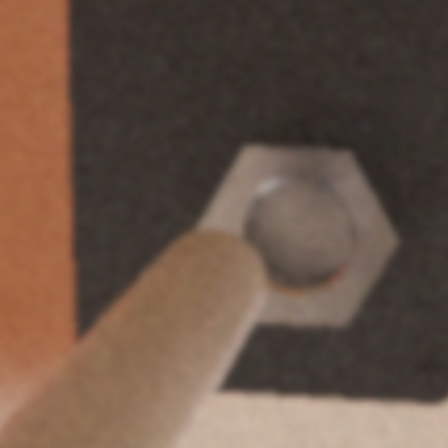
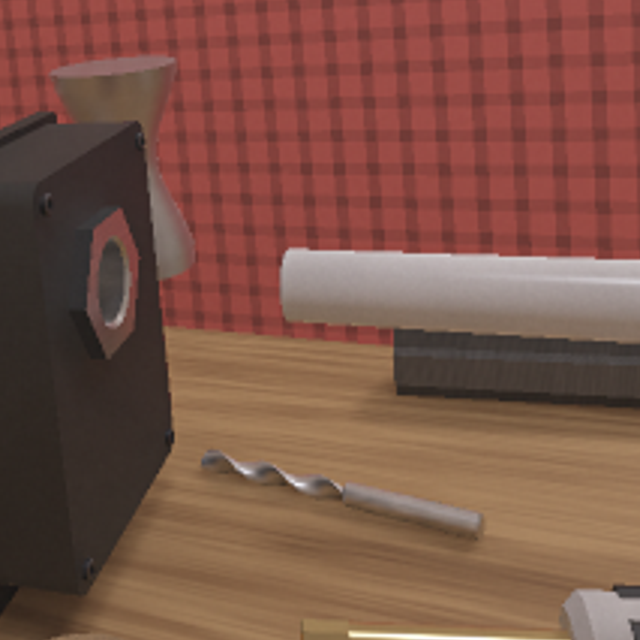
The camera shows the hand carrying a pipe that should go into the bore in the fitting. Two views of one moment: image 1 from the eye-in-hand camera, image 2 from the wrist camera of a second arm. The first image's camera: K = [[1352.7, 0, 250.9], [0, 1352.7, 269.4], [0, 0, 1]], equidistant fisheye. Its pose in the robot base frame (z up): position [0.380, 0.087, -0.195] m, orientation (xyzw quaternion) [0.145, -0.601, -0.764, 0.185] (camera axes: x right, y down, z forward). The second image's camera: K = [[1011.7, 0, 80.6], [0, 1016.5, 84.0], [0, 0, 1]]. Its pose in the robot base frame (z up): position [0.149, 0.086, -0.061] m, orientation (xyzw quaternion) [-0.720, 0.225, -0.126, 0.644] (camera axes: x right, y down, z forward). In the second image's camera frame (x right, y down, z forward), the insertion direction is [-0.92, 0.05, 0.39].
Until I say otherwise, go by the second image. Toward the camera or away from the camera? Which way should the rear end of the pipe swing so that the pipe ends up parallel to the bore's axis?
away
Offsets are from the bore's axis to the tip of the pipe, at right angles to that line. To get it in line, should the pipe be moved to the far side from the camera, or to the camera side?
To the camera side, 6 mm.
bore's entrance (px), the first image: (295, 237)
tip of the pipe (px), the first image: (212, 282)
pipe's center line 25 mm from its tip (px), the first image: (179, 327)
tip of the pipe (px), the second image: (289, 285)
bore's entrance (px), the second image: (114, 281)
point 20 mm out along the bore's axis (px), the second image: (193, 284)
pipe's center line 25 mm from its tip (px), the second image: (400, 290)
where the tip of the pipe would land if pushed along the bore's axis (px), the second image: (123, 279)
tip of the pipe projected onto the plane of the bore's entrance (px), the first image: (263, 226)
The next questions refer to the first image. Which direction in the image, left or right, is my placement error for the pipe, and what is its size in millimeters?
Left, 6 mm
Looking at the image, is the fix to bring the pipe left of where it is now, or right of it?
The fix is to bring it right.
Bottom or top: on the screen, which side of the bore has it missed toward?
top
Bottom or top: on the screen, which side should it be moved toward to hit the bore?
bottom
